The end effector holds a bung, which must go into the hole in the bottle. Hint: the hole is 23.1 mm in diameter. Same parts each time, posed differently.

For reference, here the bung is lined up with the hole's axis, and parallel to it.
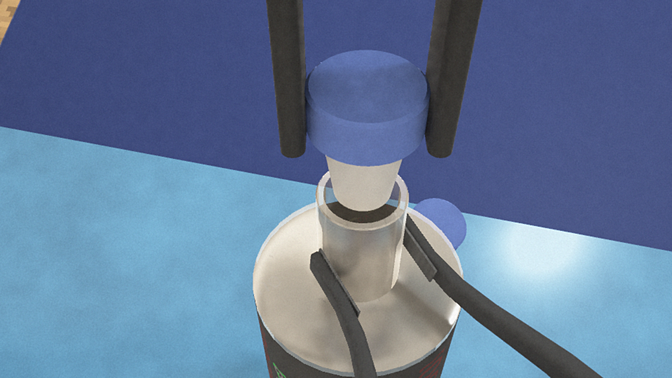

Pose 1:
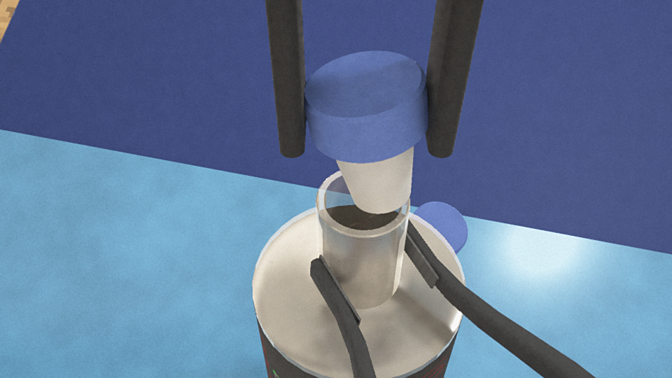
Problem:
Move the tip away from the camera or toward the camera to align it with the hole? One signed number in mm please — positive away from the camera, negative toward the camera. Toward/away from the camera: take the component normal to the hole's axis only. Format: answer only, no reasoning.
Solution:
-1.5
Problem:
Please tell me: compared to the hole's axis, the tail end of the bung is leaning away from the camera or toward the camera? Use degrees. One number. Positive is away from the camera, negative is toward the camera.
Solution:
4
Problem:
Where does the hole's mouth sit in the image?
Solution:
[363, 199]
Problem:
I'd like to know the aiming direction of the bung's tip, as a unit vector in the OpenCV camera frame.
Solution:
[0.18, 0.72, 0.67]

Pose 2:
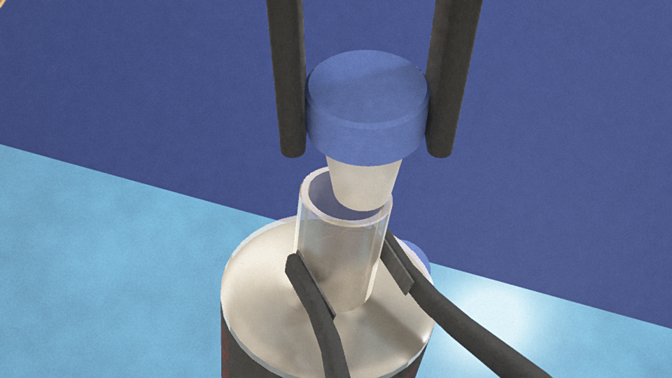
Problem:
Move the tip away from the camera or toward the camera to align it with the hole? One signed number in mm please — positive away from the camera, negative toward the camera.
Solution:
-1.3
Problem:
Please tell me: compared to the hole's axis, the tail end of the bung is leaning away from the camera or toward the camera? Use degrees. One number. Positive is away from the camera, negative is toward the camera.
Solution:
-9
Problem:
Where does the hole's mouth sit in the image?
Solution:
[346, 193]
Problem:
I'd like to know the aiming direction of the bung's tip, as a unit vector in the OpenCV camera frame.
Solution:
[0.00, 0.68, 0.74]

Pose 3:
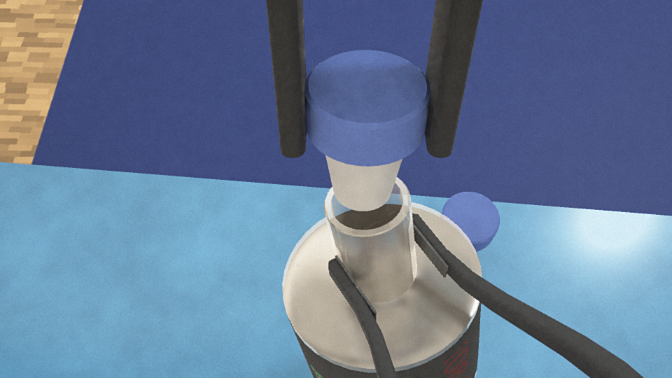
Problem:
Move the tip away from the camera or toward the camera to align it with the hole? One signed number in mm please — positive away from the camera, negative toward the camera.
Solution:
5.9
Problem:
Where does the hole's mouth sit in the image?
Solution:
[366, 201]
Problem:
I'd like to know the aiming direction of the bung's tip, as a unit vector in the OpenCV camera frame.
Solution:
[0.00, 0.68, 0.74]

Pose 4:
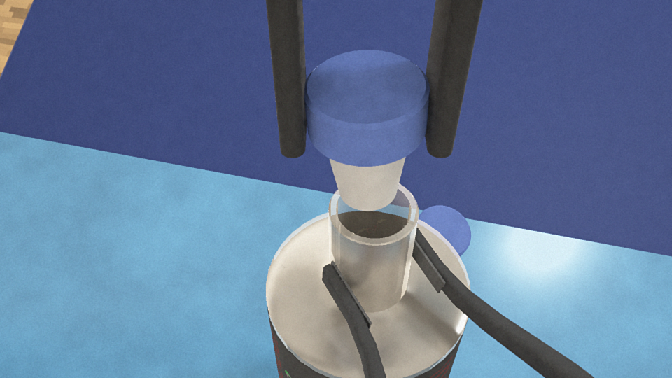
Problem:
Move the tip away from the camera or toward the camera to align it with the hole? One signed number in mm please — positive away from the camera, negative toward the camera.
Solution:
0.5
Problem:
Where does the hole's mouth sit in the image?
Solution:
[373, 208]
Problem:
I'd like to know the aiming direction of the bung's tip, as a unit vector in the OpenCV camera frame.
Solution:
[0.05, 0.67, 0.74]

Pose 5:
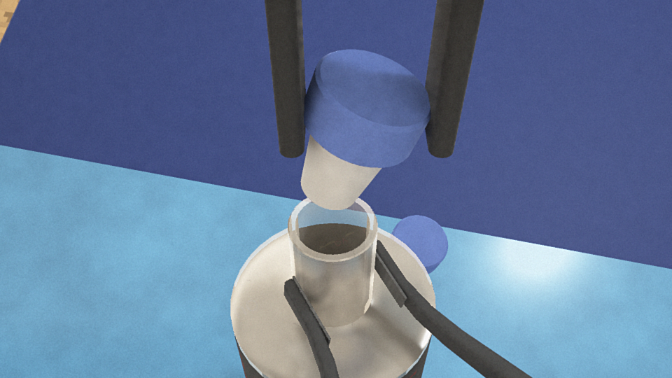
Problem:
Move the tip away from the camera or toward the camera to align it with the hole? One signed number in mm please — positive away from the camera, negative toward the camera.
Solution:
-2.7
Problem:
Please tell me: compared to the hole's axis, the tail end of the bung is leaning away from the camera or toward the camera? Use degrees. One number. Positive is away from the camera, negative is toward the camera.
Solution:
1
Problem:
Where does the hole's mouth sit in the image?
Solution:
[332, 224]
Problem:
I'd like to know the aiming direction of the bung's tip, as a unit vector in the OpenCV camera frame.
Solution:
[-0.32, 0.66, 0.68]
